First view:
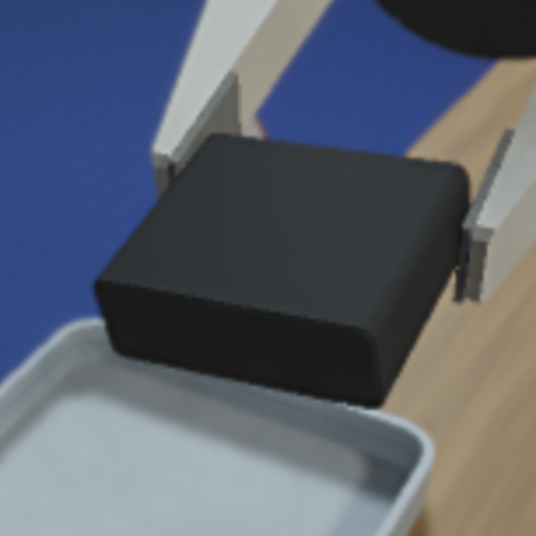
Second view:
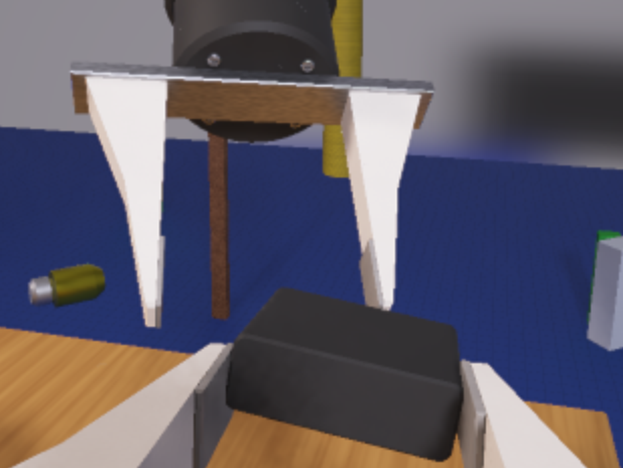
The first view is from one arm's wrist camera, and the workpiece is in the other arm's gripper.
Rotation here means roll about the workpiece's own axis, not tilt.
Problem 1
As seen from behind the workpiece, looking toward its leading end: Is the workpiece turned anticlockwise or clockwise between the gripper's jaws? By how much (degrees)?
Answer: clockwise, 8 degrees
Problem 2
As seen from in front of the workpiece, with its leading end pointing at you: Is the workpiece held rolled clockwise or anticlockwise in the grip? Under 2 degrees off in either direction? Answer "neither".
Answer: anticlockwise
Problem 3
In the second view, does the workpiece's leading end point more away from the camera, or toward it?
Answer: away
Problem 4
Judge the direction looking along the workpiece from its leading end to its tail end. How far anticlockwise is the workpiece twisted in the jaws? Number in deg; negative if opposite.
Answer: 8
